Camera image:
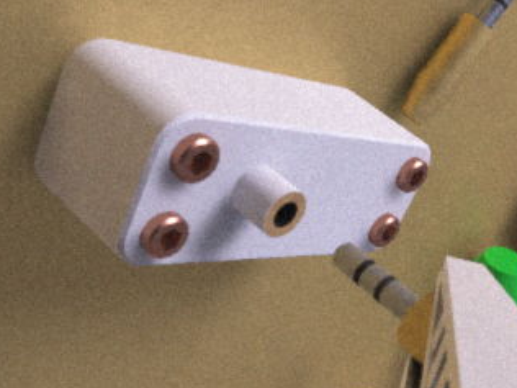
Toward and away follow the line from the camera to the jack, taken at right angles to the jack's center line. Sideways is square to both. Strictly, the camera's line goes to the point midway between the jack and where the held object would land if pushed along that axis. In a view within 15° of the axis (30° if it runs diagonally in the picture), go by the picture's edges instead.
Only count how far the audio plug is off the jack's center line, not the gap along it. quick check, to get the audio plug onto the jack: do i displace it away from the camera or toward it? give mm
away from the camera, 3 mm
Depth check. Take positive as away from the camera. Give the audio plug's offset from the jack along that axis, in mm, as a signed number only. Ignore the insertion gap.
-3
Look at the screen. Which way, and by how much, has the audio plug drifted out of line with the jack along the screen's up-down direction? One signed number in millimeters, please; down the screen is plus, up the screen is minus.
-1 mm
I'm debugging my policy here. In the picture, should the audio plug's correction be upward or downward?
Downward
